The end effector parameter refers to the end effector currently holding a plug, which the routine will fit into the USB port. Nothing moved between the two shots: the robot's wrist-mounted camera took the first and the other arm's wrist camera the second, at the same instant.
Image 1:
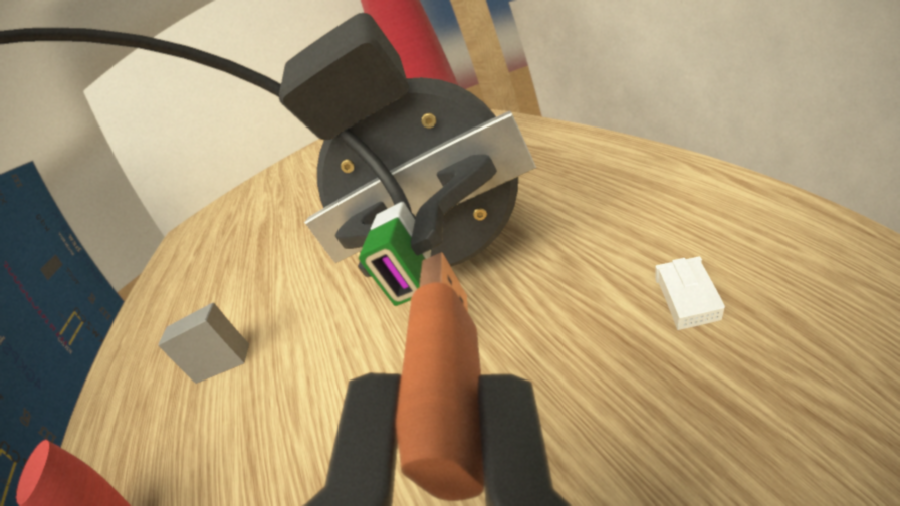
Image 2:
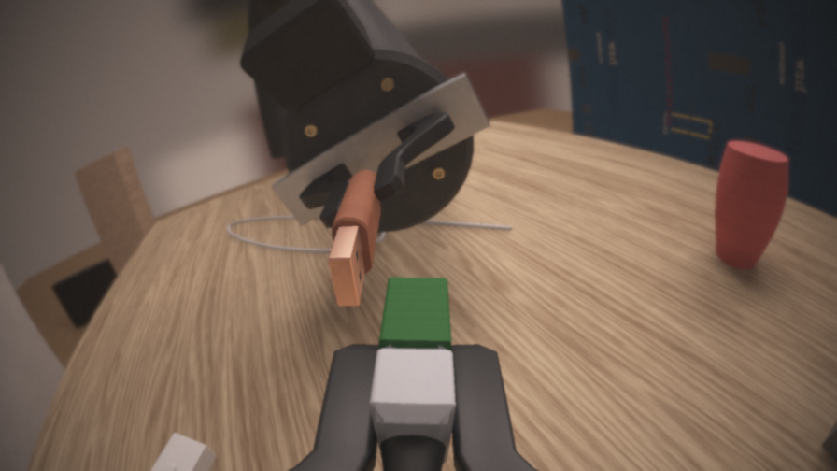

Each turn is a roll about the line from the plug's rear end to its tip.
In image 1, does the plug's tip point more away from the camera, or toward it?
away
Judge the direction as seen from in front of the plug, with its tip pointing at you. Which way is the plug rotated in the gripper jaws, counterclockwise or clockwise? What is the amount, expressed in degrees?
27° clockwise
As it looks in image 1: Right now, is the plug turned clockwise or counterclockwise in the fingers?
counterclockwise
